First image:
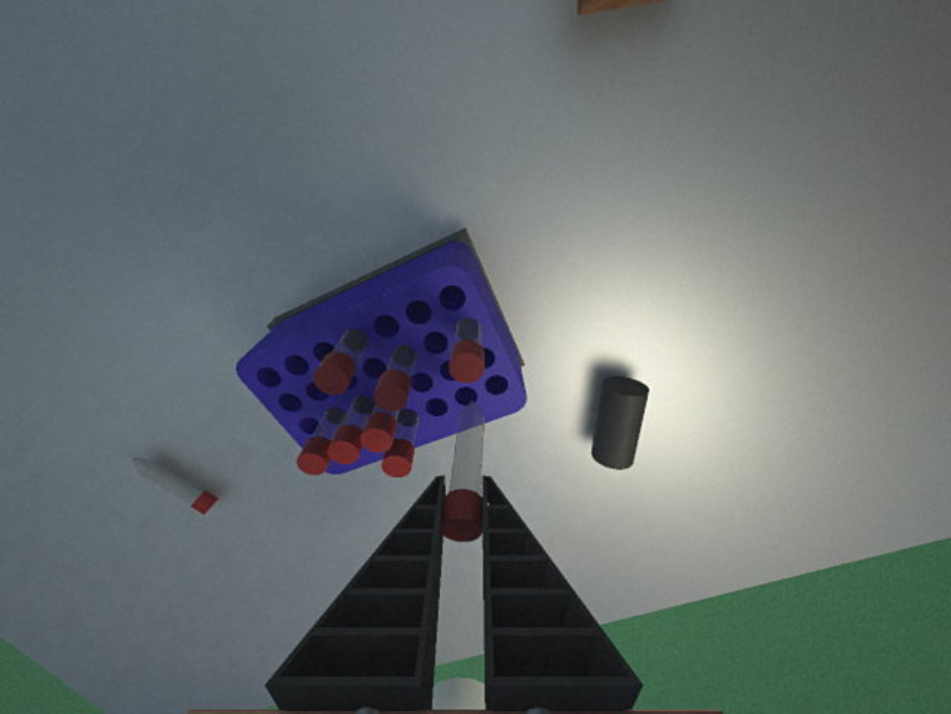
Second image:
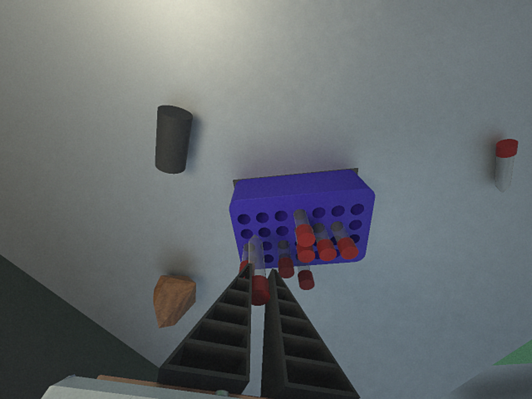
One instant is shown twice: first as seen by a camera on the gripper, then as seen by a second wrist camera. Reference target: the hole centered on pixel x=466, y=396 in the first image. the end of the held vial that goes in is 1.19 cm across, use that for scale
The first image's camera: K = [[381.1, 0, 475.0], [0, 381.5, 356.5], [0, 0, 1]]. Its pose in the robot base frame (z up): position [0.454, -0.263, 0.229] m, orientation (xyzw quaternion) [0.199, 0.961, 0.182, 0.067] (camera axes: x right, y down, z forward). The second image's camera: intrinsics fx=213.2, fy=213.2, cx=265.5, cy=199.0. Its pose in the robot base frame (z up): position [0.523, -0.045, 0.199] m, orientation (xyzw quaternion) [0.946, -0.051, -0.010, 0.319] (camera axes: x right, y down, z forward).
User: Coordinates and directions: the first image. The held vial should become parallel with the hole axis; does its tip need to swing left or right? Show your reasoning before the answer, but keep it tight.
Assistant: Tip at (473, 403)
50 mm back along its center line: (464, 491)
If it were straight, that would be at (472, 483)
The difference has a component of 7.5 px left
At about 2.68 px/mm, that's 7.5 / 2.68 = 2.8 mm
Its rear end leans asin(2.8 / 50) = 3° that way, so its tip points right
=> left
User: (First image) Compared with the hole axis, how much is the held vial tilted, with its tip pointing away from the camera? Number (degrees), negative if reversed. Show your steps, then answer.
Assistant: If it were straight, the held vial would be seen about 36° from end-on
It's seen about 42° from end-on
Its rear end leans 42 - 36 = 6° farther from the camera, so its tip points closer to the camera
=> -6
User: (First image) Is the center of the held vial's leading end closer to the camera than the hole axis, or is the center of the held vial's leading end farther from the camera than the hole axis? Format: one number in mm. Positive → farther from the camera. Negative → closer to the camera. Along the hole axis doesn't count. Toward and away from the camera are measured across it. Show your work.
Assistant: The first image: tip at (473, 403), hole at (466, 396)
The second image: tip at (254, 235), hole at (262, 217)
Let g be the gap along the axis, d the offset away from the first image's camera, and s the offset to the right in the first image
s ≈ 3.8 mm
In the first image it looks 3.1 mm out along the axis: 0.58 g + 0.82 d - 0.01 s = 3.1
In the second image it looks 16.3 mm out along the axis: 0.56 g - 0.79 d - 0.26 s = 16.3
Solving: g = 18.2 mm, d = -9.0 mm
=> -9.0
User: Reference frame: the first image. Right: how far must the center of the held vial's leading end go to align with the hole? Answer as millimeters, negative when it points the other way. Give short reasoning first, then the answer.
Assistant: Tip at (473, 403), hole at (466, 396)
Gap along the axis ≈ 18.2 mm
Pushed straight in, it lands at (473, 382)
Its miss has a component of 7.1 px right
Scale that way ≈ 1.88 px/mm
Offset = 7.1 / 1.88 = 3.8 mm
=> -3.8
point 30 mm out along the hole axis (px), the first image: (464, 433)
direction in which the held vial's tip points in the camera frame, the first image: [0.06, -0.57, 0.82]
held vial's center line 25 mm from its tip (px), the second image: (256, 254)
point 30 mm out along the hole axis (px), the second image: (261, 238)
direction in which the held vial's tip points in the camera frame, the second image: [-0.08, -0.43, 0.90]
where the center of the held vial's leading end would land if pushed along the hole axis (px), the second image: (255, 223)
